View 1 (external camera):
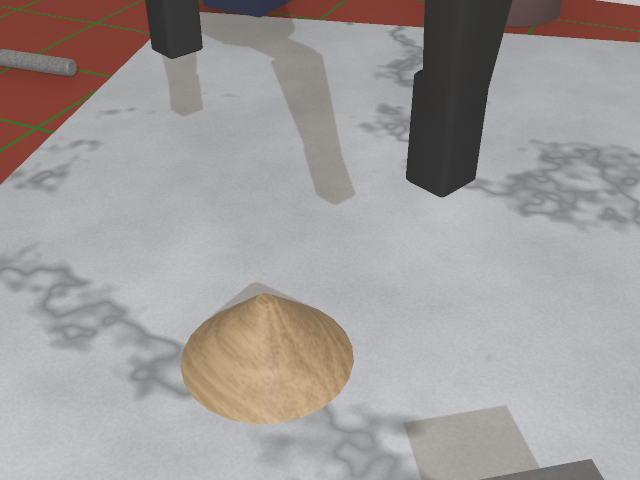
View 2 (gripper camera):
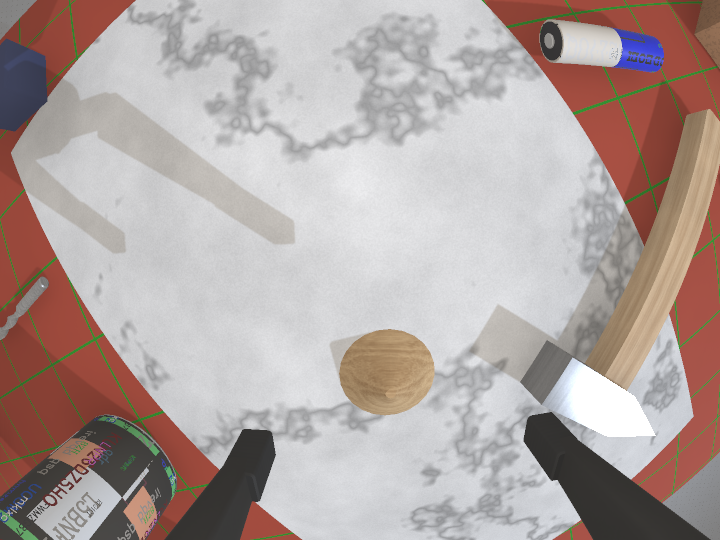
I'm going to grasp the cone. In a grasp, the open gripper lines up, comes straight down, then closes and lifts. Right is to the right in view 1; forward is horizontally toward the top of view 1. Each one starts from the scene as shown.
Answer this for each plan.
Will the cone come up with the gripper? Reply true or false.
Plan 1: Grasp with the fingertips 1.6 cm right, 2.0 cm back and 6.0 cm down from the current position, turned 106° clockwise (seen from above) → false
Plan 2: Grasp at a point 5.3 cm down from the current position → false
